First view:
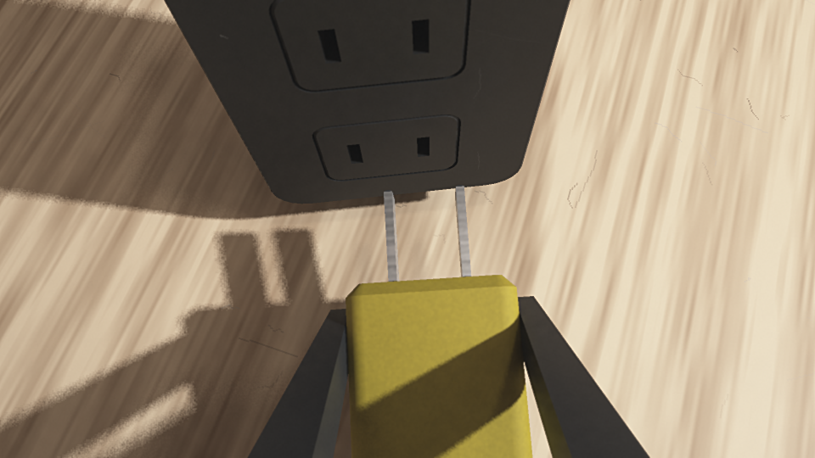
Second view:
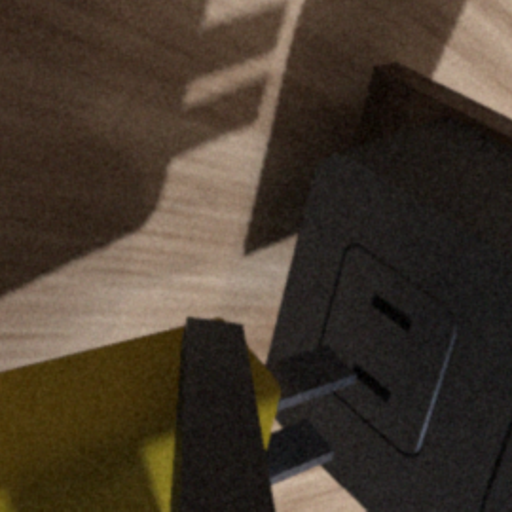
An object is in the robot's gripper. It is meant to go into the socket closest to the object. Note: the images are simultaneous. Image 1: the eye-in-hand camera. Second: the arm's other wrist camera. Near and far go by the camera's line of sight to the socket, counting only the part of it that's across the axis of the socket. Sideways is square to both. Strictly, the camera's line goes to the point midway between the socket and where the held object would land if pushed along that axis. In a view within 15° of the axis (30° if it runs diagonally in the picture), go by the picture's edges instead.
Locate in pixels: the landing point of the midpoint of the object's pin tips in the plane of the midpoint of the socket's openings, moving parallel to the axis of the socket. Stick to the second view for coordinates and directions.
(368, 375)
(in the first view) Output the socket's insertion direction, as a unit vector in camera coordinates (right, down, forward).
[-0.10, -0.92, 0.37]
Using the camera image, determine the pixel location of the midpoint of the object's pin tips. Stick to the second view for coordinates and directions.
(331, 401)
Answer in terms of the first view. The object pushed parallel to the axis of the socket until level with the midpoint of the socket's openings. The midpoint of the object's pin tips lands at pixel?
(419, 149)
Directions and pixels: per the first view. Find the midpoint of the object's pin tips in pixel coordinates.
(424, 191)
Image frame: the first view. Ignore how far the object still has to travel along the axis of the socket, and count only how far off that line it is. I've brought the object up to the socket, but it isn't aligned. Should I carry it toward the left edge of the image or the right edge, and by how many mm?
The left edge, 5.5 mm
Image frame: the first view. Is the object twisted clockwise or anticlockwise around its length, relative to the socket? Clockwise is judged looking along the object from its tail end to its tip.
Anticlockwise
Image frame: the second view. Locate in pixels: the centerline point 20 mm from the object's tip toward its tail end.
(214, 444)
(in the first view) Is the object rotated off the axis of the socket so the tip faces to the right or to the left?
Right
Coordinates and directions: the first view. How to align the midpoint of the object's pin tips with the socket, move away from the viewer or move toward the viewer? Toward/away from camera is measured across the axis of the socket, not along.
Toward
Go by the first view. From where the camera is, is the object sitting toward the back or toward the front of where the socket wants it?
back
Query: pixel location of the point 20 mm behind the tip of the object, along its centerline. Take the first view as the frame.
(431, 302)
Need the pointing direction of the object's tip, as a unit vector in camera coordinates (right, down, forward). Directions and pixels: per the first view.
[-0.06, -0.98, 0.20]
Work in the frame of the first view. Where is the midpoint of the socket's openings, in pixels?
(389, 150)
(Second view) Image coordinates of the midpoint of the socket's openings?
(380, 348)
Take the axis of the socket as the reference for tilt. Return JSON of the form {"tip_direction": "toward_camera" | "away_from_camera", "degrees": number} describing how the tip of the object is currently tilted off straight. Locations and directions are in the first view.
{"tip_direction": "toward_camera", "degrees": 10.3}
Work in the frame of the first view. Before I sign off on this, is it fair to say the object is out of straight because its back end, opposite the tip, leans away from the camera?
Yes
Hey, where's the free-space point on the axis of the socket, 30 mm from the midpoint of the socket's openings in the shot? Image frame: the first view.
(404, 307)
